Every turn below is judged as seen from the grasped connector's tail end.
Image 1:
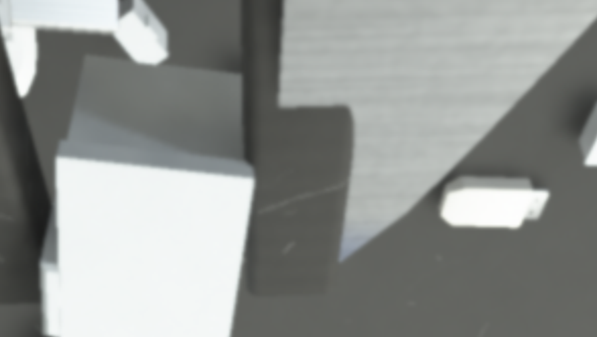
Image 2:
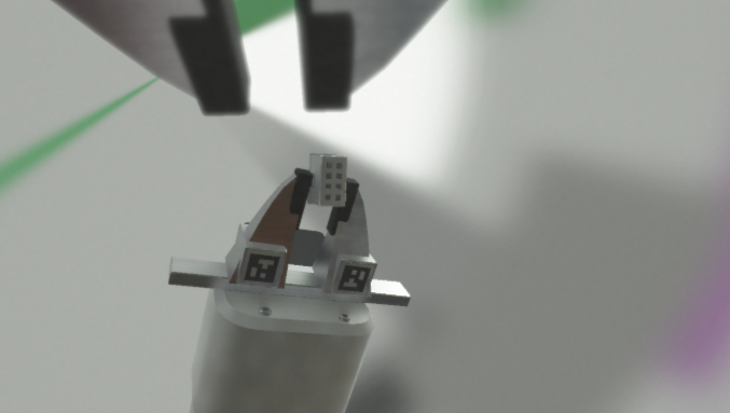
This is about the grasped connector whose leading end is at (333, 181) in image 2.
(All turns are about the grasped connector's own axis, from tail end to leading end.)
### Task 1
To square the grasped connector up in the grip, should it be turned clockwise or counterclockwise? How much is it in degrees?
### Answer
9° counterclockwise
